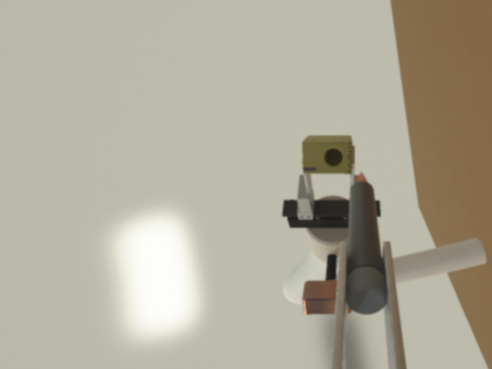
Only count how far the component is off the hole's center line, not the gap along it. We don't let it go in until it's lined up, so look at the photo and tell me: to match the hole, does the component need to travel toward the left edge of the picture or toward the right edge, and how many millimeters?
Toward the left edge, 21.0 mm
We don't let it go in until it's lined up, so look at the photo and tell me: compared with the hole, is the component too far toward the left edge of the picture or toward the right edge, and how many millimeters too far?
Toward the right edge, 21.0 mm
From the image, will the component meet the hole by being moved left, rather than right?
Yes
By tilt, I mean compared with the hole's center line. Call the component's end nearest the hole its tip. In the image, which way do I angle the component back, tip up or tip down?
Tip down
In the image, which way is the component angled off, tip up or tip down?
Tip up
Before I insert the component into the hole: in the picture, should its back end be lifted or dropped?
Lifted
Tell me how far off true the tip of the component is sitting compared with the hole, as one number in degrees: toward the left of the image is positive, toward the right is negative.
-2°
